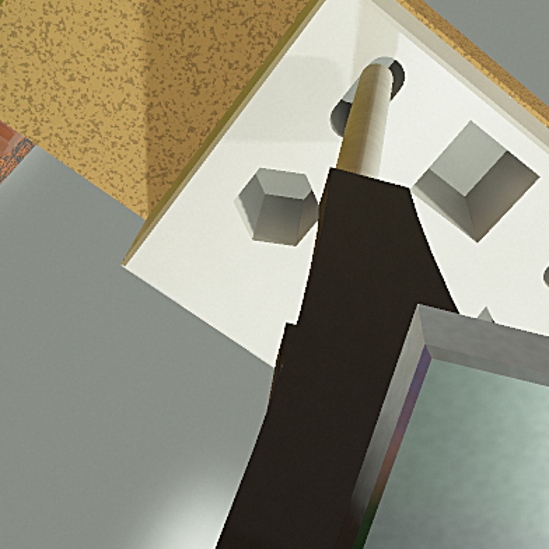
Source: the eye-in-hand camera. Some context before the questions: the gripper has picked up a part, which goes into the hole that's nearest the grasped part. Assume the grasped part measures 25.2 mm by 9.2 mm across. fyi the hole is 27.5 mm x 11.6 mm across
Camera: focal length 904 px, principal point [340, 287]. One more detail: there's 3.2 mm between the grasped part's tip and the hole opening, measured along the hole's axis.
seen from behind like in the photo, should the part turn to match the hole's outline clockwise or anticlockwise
clockwise
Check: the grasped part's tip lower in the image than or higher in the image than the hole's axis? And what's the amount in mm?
Lower, 1.1 mm
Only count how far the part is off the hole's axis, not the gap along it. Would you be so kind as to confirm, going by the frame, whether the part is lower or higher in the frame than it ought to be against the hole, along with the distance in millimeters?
Lower, 1.1 mm
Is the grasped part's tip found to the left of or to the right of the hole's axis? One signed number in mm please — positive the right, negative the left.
0.5
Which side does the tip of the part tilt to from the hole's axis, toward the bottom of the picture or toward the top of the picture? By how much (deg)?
Up, 6°
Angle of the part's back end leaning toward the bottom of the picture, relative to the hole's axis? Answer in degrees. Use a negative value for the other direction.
6
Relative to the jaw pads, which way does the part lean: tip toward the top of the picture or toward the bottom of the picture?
Up
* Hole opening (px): [367, 98]
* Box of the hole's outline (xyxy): [330, 56, 404, 139]
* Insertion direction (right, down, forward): [0.03, -0.45, 0.89]
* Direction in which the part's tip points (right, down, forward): [0.10, -0.53, 0.84]
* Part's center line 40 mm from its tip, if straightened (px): [369, 148]
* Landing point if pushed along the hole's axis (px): [368, 102]
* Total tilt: 7°
